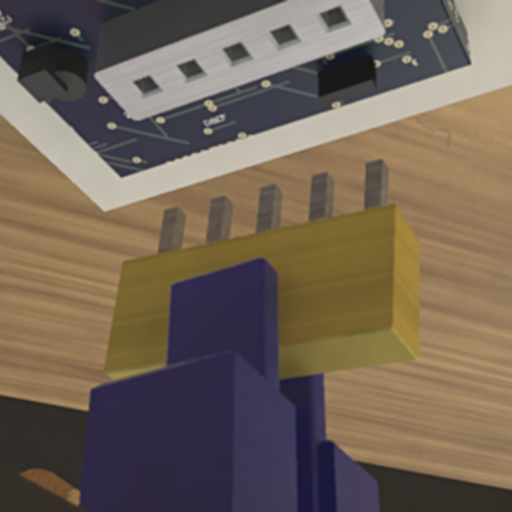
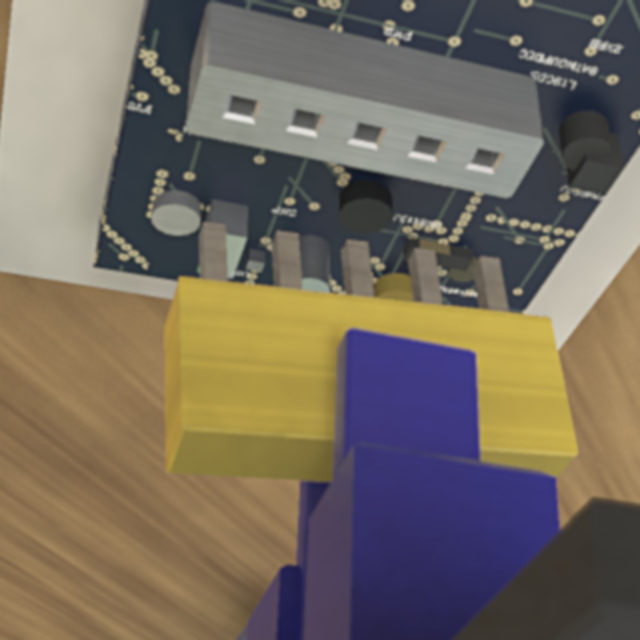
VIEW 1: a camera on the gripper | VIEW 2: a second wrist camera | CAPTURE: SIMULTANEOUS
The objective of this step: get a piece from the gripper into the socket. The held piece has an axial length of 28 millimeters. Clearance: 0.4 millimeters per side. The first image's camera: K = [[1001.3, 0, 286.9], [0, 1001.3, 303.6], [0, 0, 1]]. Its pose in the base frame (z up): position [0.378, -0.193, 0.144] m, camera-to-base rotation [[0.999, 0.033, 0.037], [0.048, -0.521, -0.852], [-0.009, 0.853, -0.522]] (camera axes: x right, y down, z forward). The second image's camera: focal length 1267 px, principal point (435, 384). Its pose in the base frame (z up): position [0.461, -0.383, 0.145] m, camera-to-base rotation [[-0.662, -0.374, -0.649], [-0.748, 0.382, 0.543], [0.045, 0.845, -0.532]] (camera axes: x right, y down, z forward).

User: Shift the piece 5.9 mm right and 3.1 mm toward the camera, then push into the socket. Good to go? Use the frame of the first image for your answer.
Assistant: Not yet. That move goes the wrong way. Tilt the piece's tail end 3° right and 3° toward the camera, pivoting on its leading end. Shift the piece 5.9 mm left and 3.1 mm toward the camera. Then guide it straight in.

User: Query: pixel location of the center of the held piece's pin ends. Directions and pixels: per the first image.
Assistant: (271, 190)

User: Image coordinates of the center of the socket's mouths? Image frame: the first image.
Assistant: (235, 54)

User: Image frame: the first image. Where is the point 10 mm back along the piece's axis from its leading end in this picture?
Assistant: (265, 250)

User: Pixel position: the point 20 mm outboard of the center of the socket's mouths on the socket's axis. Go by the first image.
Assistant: (230, 158)

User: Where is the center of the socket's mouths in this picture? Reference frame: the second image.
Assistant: (367, 136)

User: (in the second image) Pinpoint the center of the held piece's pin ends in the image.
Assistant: (354, 247)

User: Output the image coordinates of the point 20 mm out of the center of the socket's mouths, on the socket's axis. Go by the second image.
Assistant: (370, 261)

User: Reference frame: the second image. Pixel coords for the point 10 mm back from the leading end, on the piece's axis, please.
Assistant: (362, 320)

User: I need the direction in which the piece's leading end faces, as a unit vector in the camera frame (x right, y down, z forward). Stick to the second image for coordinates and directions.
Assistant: [-0.12, -0.85, 0.52]

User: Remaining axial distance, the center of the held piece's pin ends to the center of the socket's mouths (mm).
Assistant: 22.9 mm

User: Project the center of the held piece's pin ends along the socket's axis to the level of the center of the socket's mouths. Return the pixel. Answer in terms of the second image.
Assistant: (352, 99)

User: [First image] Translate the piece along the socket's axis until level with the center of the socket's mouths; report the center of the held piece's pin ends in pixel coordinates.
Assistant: (274, 71)
